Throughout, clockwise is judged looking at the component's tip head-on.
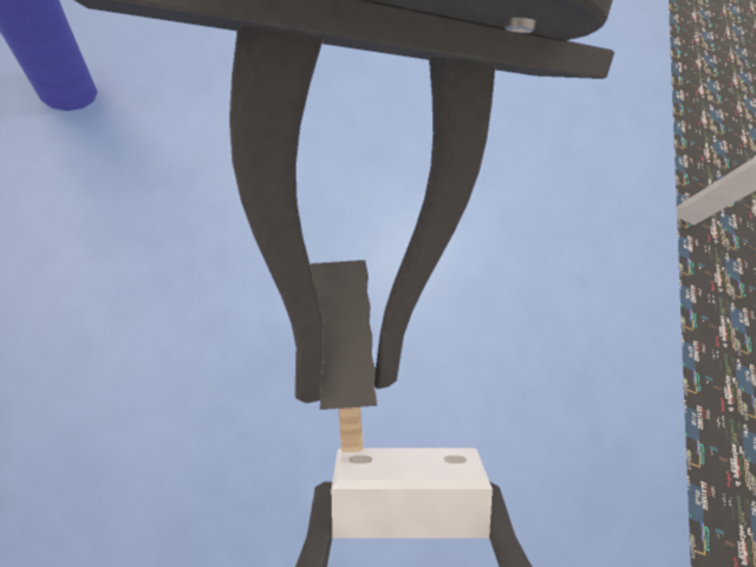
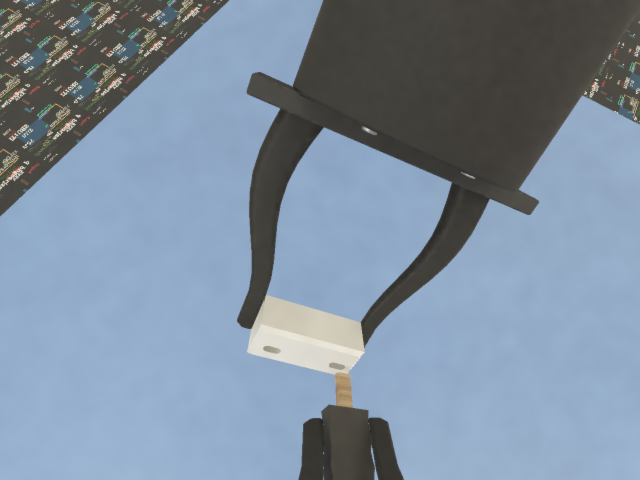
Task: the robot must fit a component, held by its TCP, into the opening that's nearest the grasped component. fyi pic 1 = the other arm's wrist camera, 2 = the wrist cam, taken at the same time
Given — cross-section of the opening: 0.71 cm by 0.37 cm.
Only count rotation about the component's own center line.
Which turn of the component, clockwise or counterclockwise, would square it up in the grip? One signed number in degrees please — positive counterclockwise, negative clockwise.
-23

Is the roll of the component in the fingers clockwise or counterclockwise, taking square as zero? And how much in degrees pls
counterclockwise, 23°
